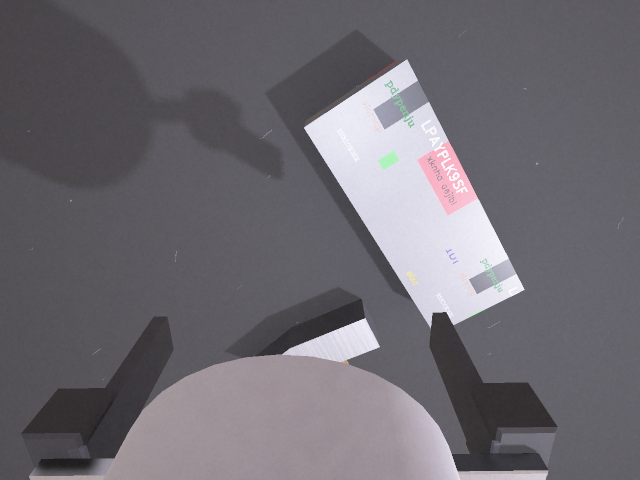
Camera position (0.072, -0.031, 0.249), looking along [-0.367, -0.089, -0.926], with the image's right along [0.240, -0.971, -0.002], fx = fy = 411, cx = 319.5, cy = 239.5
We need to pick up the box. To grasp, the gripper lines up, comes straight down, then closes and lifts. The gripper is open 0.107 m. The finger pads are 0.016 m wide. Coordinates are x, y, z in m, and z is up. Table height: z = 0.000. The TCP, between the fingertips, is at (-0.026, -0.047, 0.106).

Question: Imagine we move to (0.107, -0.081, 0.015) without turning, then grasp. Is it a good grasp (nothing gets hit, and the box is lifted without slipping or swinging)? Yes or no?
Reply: No
